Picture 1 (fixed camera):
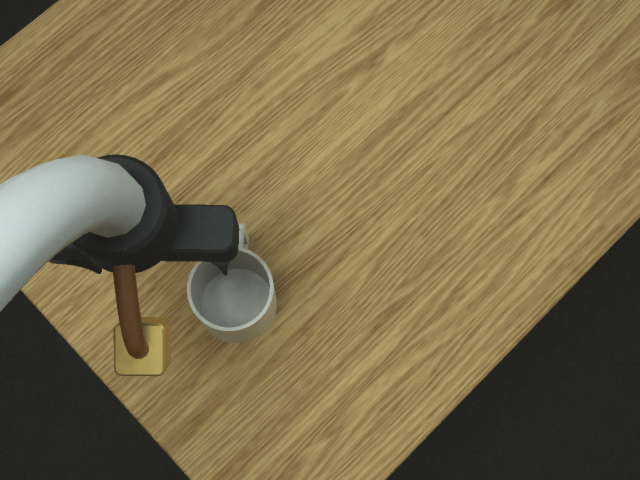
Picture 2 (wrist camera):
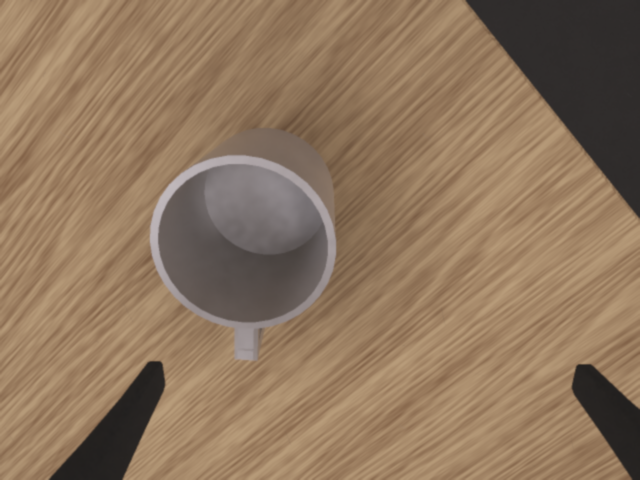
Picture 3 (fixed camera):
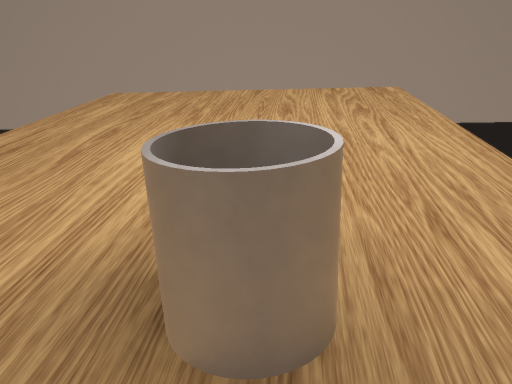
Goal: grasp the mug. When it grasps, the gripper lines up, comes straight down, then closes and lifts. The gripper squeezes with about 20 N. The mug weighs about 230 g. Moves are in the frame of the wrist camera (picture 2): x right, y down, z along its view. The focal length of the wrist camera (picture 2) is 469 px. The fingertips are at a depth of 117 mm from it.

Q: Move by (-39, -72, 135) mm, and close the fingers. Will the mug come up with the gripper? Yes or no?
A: No

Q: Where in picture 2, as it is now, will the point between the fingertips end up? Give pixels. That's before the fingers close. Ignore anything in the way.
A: (268, 169)

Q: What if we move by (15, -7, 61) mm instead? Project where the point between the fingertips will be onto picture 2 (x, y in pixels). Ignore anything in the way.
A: (391, 309)

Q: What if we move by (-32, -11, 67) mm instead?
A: (268, 299)

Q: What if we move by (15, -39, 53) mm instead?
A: (393, 226)

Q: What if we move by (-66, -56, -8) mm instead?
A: (86, 143)

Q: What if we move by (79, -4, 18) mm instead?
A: (633, 343)

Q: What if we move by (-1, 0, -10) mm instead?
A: (365, 388)

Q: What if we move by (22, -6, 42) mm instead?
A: (418, 320)
